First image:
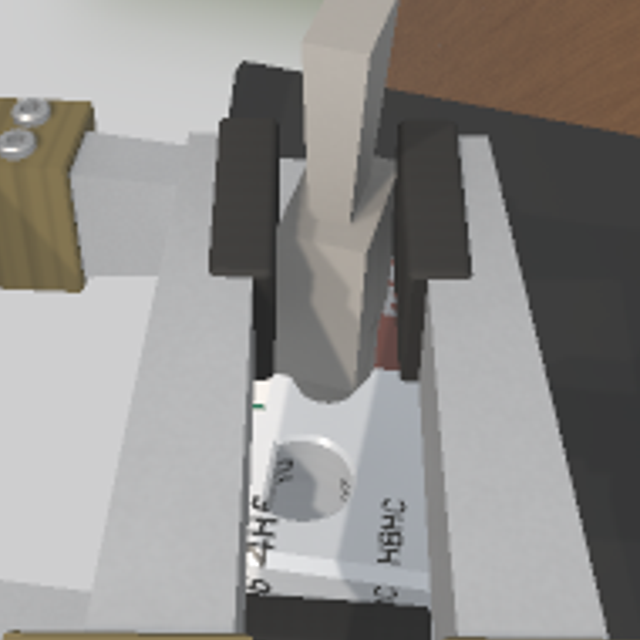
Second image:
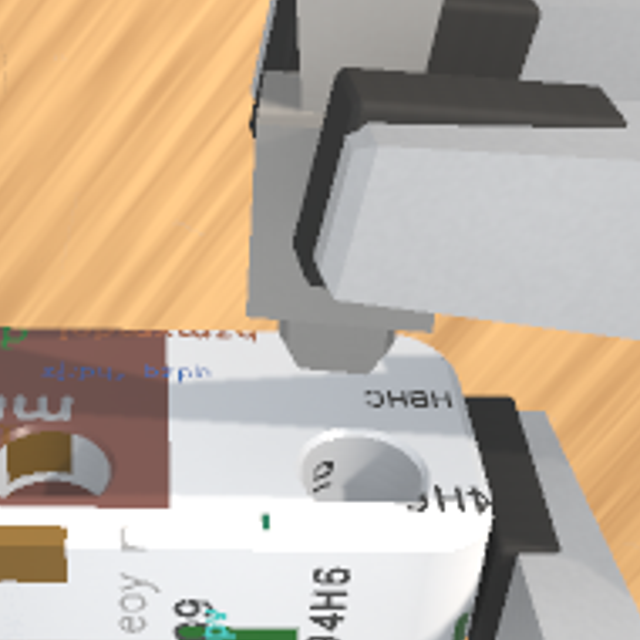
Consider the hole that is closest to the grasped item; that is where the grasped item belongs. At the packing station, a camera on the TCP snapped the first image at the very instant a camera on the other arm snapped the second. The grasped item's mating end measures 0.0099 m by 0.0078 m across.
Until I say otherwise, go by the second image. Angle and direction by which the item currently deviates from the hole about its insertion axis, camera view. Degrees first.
8.1° clockwise
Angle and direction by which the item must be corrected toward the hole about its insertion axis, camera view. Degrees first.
8.1° counterclockwise
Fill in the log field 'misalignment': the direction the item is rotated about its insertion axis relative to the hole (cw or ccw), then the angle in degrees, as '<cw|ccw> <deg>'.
cw 8.1
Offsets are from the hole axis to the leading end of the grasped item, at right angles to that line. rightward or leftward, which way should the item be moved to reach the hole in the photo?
rightward
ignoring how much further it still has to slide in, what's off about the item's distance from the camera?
it's too far
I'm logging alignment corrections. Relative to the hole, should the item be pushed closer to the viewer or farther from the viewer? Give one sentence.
It should be pushed closer to the viewer.
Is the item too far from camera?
Yes
